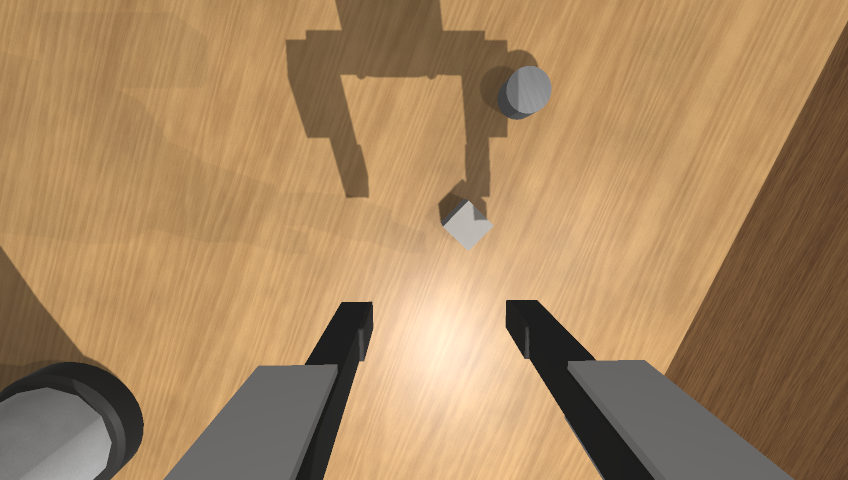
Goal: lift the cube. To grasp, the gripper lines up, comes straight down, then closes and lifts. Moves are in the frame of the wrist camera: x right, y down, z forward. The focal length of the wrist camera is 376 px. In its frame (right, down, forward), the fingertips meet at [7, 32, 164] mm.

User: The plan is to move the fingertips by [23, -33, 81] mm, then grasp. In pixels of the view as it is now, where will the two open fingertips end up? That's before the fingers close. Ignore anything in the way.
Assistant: [424, 239] and [512, 238]

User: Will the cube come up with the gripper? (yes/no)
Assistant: no
